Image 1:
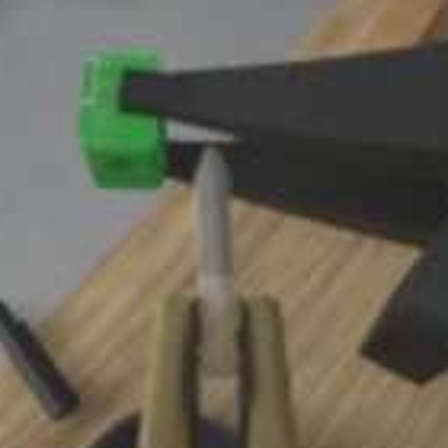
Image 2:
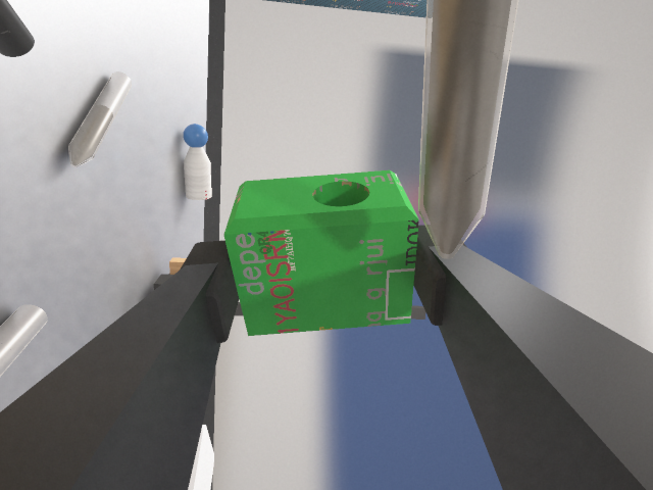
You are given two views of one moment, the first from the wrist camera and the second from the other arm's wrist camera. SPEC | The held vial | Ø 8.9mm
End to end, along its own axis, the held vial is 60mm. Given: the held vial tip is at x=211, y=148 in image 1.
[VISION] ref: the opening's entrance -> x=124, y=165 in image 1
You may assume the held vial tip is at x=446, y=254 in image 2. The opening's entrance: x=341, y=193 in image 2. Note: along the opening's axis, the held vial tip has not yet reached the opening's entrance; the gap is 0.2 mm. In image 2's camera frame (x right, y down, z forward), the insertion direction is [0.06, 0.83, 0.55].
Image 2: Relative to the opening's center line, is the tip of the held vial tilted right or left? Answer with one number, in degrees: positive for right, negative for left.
2

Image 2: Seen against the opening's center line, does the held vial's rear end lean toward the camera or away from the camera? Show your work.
Tip at x=446, y=254
30 mm back along its center line: x=468, y=30
If it were straight, that would be at x=476, y=27
The difference has a component of 2.6 px toward the camera
At about 1.82 px/mm, that's 2.6 / 1.82 = 1.4 mm
Its rear end leans asin(1.4 / 30) = 3° that way, so its tip points away from the camera
Answer: toward

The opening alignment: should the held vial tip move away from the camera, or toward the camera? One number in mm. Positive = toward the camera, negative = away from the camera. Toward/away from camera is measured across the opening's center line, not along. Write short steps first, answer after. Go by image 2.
Image 2: tip at x=446, y=254, opening at x=341, y=193
Image 1: tip at x=211, y=148, opening at x=124, y=165
Let g be the gap along the axis, d the offset away from image 2's camera, and s the offset to the right in image 2
s ≈ 18.3 mm
In image 2 it looks -9.9 mm out along the axis: 0.9 g + 0.44 d - 0.06 s = -9.9
In image 1 it looks 22.2 mm across the axis (right is positive): -1.0 d + 0.07 s = 22.2
Solving: g = 0.4 mm, d = -20.9 mm
Answer: -20.9
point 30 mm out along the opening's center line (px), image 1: x=119, y=267
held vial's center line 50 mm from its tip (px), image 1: x=219, y=335
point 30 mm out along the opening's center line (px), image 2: x=333, y=22
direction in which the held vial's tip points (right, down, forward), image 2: [0.10, 0.81, 0.58]
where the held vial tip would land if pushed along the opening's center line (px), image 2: x=446, y=255
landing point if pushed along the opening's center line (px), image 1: x=211, y=147
